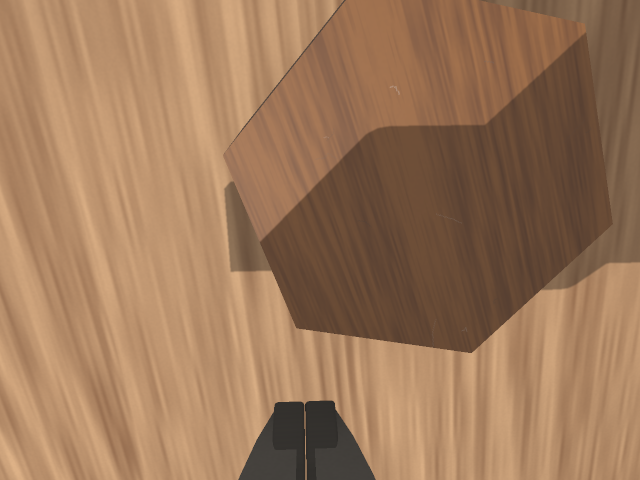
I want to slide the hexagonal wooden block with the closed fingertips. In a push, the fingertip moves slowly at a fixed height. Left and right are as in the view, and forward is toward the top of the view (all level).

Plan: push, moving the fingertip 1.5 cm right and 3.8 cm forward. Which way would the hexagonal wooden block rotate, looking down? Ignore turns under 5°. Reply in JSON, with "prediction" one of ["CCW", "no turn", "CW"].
{"prediction": "no turn"}

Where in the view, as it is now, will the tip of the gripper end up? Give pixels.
(373, 269)
